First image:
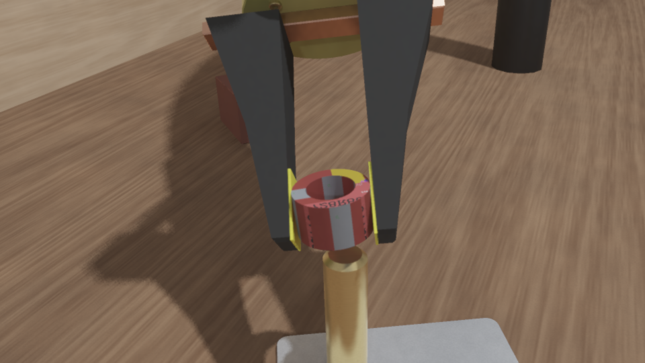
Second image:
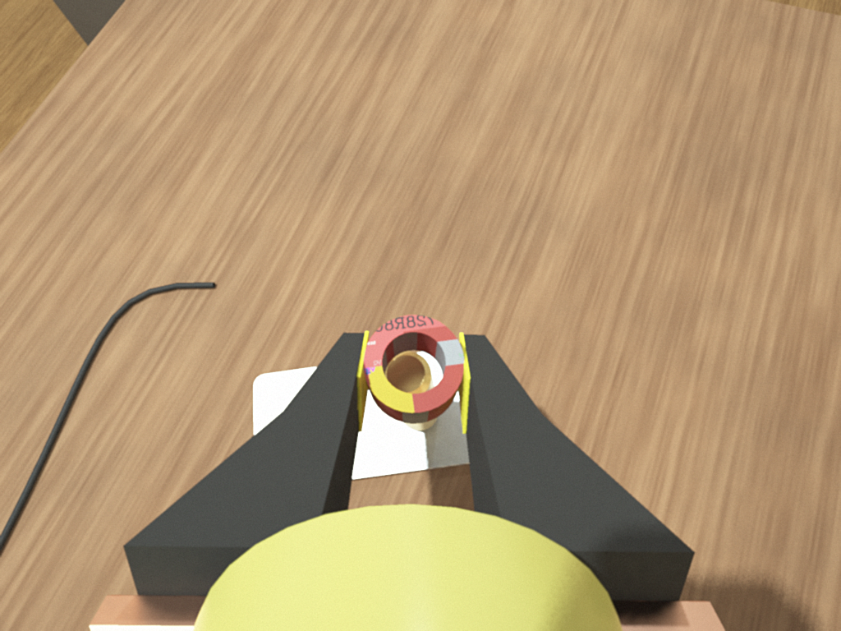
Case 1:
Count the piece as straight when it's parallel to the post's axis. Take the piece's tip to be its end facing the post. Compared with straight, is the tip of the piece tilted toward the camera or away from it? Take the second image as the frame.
The tip is tilted 2° away from the camera.
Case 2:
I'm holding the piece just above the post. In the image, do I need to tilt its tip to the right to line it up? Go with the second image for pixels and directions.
Yes
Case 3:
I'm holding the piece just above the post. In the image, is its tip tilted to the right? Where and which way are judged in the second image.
No
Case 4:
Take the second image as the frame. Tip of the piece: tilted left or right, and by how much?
Left by 5°
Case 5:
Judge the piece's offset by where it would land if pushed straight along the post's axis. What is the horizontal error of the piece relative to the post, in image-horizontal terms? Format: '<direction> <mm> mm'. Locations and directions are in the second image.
right 2 mm
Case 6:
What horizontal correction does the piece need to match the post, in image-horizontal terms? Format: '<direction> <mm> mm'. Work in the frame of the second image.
left 2 mm
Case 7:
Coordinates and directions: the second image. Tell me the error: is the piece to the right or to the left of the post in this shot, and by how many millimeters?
To the right, 2 millimeters
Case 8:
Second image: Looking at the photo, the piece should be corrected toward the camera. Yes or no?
No
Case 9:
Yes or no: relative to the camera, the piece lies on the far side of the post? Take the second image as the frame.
No
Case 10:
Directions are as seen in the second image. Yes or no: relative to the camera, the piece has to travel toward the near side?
No
